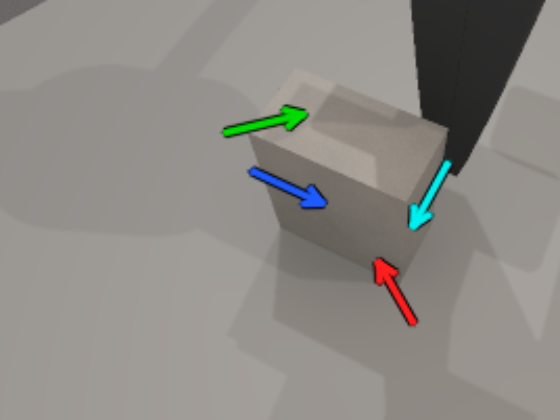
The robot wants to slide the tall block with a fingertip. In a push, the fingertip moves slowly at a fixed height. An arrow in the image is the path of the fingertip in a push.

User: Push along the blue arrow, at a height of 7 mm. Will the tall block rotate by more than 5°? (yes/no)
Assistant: no
